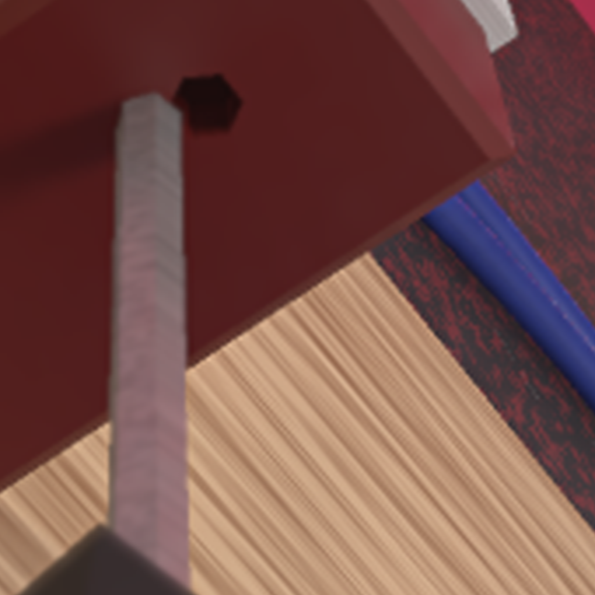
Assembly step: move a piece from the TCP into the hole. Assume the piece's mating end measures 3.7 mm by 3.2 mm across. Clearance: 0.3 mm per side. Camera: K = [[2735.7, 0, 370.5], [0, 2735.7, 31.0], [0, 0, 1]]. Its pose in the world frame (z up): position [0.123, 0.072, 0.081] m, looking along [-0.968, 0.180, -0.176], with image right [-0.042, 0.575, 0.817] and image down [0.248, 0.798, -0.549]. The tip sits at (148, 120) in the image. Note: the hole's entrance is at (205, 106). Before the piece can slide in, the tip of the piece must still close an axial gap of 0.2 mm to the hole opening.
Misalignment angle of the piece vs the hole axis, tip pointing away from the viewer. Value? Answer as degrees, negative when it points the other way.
-1
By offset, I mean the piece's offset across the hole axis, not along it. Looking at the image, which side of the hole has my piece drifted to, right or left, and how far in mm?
Left, 3 mm
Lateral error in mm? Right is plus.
-3 mm
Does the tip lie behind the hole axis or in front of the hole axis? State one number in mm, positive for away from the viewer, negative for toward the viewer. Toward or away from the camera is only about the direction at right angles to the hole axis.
1
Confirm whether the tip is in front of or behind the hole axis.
Behind
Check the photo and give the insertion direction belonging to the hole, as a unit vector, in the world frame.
[-0.98, -0.19, 0.00]
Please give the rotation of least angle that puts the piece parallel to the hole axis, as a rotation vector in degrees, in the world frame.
[0, 0, -1]
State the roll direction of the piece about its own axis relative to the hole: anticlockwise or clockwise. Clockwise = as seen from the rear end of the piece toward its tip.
Anticlockwise
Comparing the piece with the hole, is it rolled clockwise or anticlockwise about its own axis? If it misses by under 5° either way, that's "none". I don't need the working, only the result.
Anticlockwise
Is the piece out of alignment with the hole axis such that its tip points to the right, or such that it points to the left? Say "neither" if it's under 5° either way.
neither
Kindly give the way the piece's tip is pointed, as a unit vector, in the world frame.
[-0.98, -0.20, 0.00]
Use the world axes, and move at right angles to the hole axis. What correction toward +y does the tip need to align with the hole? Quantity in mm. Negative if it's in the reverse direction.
1
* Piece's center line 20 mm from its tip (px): (148, 291)
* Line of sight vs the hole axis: 25°
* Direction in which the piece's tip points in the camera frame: [-0.07, -0.40, 0.91]
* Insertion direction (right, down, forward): [-0.07, -0.39, 0.92]
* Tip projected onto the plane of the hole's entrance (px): (148, 118)
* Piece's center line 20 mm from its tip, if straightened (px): (145, 288)
